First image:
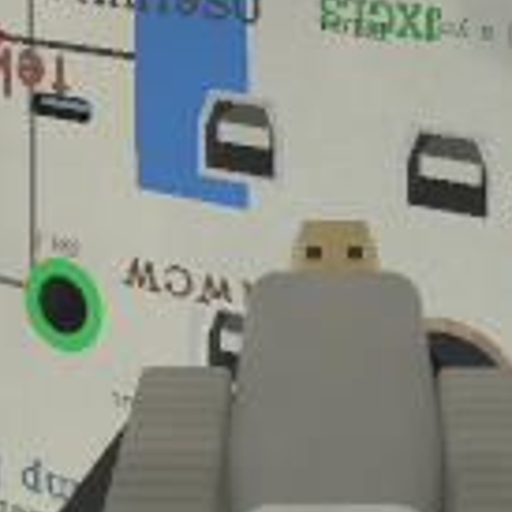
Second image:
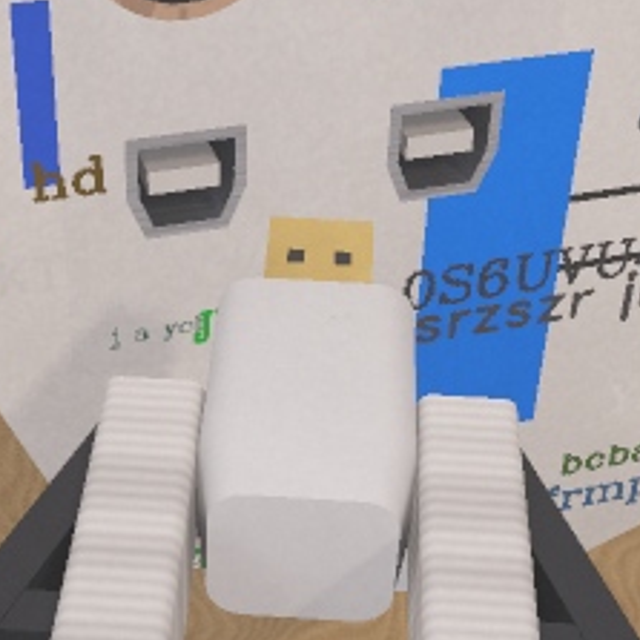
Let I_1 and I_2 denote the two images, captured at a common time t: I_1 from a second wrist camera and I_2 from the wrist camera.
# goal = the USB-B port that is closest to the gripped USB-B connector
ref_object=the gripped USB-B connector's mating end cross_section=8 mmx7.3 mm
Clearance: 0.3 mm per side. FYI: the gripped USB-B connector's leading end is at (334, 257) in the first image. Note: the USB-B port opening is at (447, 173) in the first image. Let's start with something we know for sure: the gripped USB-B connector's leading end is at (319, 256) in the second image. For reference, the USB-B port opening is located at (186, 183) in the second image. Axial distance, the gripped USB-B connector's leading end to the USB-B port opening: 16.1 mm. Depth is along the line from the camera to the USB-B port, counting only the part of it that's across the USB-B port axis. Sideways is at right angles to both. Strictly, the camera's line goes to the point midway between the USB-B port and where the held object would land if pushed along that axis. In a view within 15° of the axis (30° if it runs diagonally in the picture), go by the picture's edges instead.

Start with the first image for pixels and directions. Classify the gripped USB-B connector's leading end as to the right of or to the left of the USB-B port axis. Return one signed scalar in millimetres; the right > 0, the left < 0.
-5.0
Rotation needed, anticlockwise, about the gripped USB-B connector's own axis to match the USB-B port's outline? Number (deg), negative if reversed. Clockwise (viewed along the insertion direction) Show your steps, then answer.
Across its tip, its midline runs from (290, 257) to (377, 257)
Matched to the USB-B port, that would run from (290, 257) to (377, 257)
So it's rolled about 0°
Answer: 0
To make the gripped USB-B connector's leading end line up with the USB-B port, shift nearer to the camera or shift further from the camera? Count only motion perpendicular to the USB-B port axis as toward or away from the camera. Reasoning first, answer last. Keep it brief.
The first image: tip at (334, 257), USB-B port at (447, 173)
The second image: tip at (319, 256), USB-B port at (186, 183)
Let g be the gap along the axis, d the offset away from the first image's camera, and s the offset to the right in the first image
s ≈ -5.0 mm
In the first image it looks 11.7 mm out along the axis: 0.49 g + 0.87 d + 0.04 s = 11.7
In the second image it looks 9.9 mm out along the axis: 0.56 g - 0.5 d - 0.66 s = 9.9
Solving: g = 16.0 mm, d = 4.7 mm
Answer: nearer
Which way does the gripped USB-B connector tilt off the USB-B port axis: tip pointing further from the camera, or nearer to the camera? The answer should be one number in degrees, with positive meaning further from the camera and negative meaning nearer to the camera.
10
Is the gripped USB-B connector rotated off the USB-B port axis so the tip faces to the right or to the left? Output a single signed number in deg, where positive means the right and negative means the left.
-18
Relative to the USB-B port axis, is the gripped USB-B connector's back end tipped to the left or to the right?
right
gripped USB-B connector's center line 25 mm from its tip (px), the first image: (334, 464)
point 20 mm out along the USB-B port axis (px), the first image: (389, 278)
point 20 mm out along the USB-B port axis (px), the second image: (253, 312)
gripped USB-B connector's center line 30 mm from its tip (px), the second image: (304, 507)
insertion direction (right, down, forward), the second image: [-0.29, -0.62, 0.73]
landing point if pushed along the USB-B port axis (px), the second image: (260, 158)
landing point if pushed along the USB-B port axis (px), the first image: (386, 177)
